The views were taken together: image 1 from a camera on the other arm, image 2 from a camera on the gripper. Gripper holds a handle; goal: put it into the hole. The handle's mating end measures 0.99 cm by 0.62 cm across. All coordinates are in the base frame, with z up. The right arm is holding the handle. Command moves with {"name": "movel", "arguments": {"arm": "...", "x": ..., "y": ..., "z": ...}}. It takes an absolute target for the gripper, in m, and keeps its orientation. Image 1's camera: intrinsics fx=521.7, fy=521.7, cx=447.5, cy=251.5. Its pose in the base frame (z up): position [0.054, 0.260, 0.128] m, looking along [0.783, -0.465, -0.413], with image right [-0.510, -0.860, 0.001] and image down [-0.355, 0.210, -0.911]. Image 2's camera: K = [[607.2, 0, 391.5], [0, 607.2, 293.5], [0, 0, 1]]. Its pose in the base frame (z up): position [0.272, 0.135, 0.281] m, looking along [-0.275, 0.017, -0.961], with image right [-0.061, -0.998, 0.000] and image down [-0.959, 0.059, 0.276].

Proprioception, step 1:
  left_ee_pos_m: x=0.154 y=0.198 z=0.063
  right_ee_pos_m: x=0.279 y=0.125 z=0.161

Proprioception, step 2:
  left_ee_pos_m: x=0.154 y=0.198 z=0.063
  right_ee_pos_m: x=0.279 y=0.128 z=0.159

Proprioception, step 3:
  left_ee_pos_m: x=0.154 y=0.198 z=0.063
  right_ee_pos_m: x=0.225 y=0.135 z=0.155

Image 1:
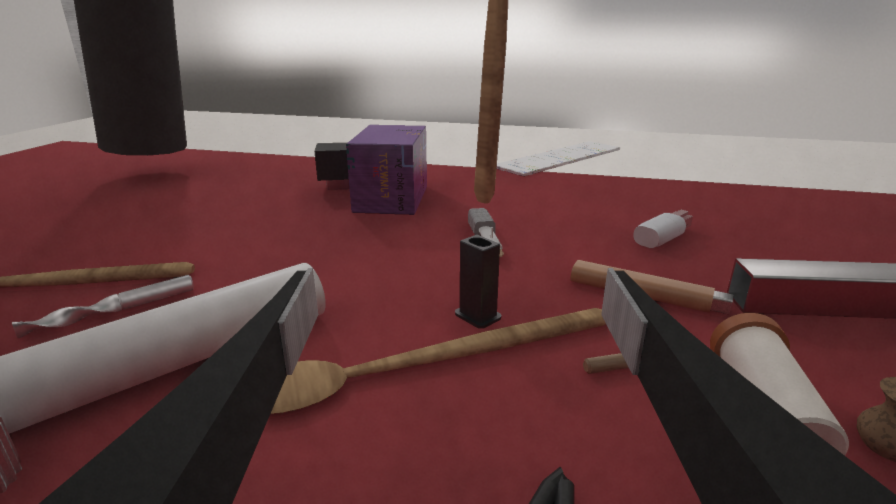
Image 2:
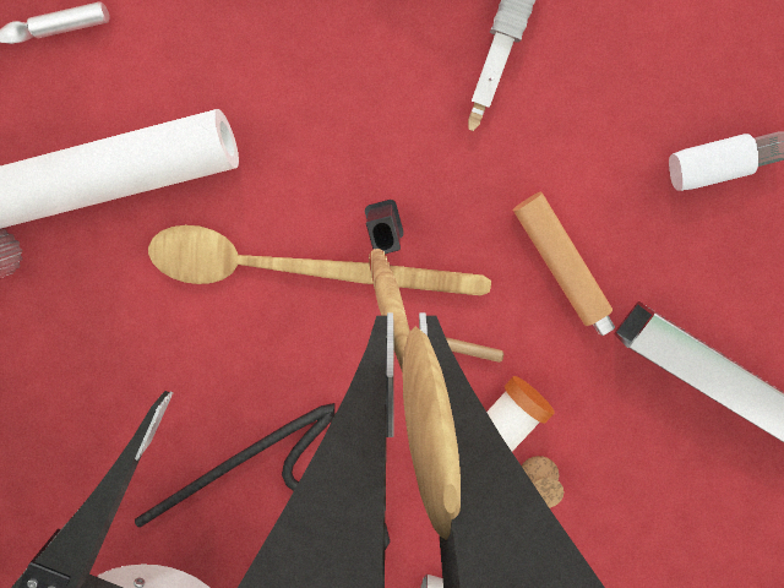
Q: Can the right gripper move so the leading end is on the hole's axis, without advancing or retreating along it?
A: {"name": "movel", "arguments": {"arm": "right", "x": 0.230, "y": 0.133, "z": 0.155}}

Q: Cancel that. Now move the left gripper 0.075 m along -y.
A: {"name": "movel", "arguments": {"arm": "left", "x": 0.154, "y": 0.123, "z": 0.063}}
